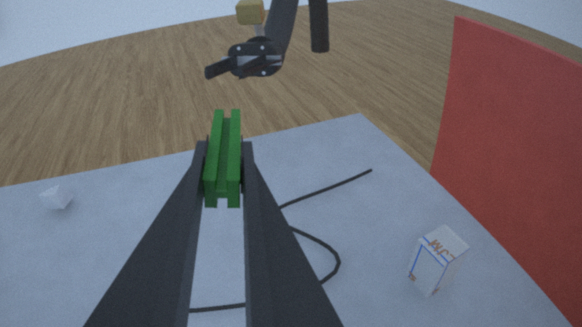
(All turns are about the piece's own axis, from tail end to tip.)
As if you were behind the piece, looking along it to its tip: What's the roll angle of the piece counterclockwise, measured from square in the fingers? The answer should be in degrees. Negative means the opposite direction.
2
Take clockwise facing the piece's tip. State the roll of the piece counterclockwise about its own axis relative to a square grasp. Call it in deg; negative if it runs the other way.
-2
